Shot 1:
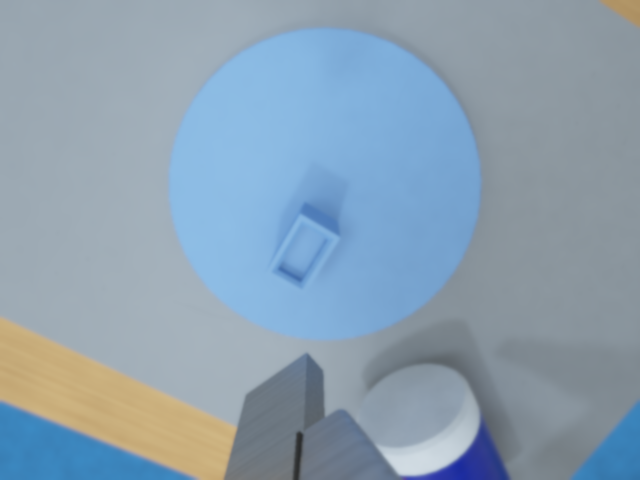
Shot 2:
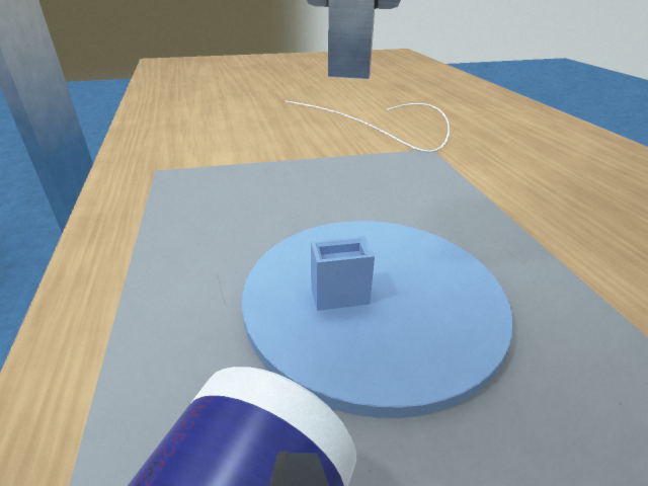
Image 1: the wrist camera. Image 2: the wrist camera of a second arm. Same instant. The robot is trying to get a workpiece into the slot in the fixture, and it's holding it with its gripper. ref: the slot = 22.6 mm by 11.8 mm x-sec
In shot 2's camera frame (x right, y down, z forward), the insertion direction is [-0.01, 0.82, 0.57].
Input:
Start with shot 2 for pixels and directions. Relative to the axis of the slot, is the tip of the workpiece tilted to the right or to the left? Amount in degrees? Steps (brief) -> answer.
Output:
Tip at x=349, y=76
20 mm back along its center line: x=351, y=19
If it were straight, that would be at x=351, y=19
The difference has a component of 0.4 px to the left
At about 2.7 px/mm, that's 0.4 / 2.7 = 0.1 mm
Its tail end leans asin(0.1 / 20) = 0° that way
So: 0°
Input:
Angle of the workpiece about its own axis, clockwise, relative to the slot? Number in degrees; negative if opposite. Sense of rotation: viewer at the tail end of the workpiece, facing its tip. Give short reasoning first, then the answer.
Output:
Across its tip, its midline runs from x=329, y=75 to x=369, y=77
Matched to the slot, that would run from x=329, y=77 to x=368, y=75
So it's rolled about 21° clockwise
So: +21
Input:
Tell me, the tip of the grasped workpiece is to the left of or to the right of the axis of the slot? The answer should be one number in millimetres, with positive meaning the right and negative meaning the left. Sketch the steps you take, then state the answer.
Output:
Tip at x=349, y=76, slot at x=342, y=248
Gap along the axis ≈ 86.3 mm
Pushed straight in, it lands at x=341, y=250
Its miss has a component of 0.6 px to the left
Scale that way ≈ 1.91 px/mm
Offset = 0.6 / 1.91 = 0.3 mm
So: -0.3
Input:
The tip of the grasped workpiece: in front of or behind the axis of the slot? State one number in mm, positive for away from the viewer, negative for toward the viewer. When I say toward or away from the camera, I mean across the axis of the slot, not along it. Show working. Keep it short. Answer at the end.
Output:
Shot 2: tip at x=349, y=76, slot at x=342, y=248
Shot 1: tip at x=284, y=381, slot at x=302, y=255
Let g be the gap along the axis, d the offset away from shot 2's camera, and s the offset to the right in shot 2
s ≈ -0.3 mm
In shot 2 it looks 69.0 mm out along the axis: 0.81 g + 0.58 d = 69.0
In shot 1 it looks 1.7 mm across the axis (right is positive): -0.84 d + 0.55 s = 1.7
Solving: g = 86.8 mm, d = -2.2 mm
So: -2.2
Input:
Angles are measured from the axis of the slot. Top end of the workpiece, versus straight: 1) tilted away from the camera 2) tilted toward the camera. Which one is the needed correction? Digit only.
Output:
1
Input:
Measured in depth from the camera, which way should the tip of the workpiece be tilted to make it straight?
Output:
Toward the camera
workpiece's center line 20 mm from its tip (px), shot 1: x=274, y=459
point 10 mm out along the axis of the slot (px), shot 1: x=300, y=263
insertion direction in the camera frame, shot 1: [0.01, -0.25, 0.97]
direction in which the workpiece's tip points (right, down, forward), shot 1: [-0.01, -0.28, 0.96]
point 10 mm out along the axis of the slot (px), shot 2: x=342, y=232
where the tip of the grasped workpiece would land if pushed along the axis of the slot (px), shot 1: x=305, y=259
